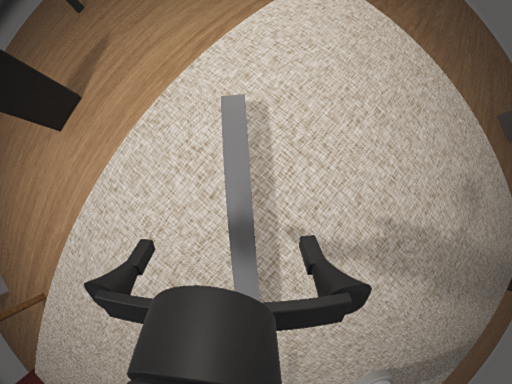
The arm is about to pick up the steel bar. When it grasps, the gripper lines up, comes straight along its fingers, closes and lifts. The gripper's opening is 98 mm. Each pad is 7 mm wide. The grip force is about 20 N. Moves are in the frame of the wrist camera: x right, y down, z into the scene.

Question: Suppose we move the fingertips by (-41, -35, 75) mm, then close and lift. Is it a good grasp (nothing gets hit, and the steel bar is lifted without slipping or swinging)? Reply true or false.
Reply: false
